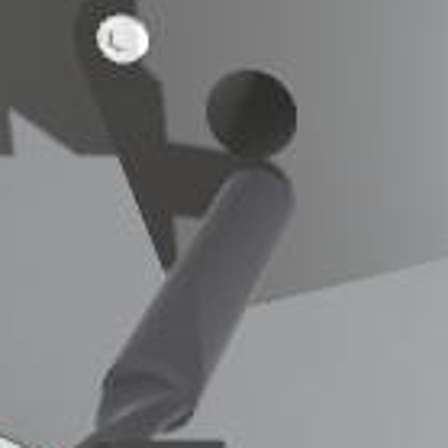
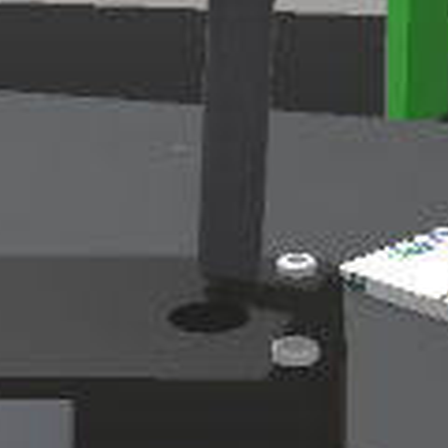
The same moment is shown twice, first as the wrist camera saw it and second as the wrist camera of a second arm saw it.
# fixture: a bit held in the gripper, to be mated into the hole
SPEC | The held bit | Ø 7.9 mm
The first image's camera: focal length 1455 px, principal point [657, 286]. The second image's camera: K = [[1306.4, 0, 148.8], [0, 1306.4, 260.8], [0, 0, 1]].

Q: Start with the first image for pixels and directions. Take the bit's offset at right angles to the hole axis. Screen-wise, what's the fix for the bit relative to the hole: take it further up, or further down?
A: Take it further up on the screen.
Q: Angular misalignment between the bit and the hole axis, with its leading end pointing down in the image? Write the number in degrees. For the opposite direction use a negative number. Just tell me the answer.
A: -10
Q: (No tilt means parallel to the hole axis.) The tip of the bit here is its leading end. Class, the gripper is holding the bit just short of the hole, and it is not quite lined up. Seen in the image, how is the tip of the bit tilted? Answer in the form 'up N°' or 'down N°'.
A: up 10°
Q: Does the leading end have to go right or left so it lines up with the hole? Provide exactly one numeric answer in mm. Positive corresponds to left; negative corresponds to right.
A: +0.5
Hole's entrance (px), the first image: [251, 114]
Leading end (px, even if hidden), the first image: [260, 199]
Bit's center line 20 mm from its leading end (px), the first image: [206, 294]
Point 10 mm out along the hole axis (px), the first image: [224, 138]
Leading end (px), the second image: [228, 277]
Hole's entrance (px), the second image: [209, 316]
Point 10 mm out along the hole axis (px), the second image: [207, 234]
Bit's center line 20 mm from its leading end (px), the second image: [236, 111]
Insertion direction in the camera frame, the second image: [0.04, 0.94, 0.35]
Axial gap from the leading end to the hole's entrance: 1.4 mm
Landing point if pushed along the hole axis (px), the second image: [229, 288]
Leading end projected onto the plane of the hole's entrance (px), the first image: [263, 195]
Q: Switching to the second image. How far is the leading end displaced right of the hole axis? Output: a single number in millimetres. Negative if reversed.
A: +2.4
